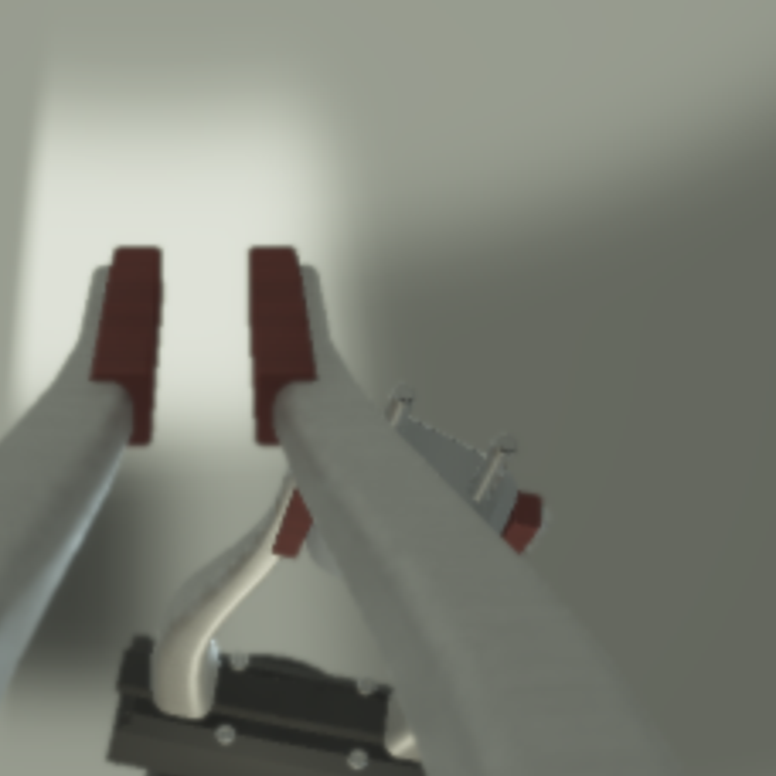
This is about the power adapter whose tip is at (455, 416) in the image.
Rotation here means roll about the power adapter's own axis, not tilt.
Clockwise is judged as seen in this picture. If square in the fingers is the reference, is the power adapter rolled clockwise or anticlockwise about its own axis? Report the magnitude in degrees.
19° clockwise
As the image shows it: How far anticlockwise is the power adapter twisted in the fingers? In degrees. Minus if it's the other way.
-19
